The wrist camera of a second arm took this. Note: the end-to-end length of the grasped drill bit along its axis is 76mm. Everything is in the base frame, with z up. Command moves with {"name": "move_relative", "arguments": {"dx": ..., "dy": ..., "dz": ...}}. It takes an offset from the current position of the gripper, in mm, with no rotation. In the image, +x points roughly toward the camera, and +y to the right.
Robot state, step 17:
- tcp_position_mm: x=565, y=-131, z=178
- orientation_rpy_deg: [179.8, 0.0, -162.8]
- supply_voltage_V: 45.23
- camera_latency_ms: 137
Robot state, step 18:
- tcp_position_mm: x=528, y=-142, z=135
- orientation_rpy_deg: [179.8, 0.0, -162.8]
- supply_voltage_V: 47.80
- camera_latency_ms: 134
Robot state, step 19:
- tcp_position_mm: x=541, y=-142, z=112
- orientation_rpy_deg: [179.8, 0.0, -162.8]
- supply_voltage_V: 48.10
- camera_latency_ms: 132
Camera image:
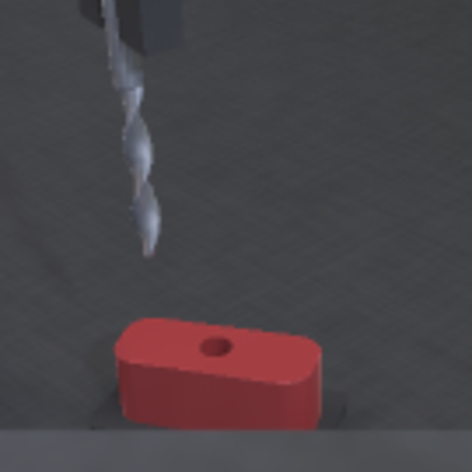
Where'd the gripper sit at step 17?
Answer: x=565, y=-131, z=178
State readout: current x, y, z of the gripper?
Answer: x=541, y=-142, z=112
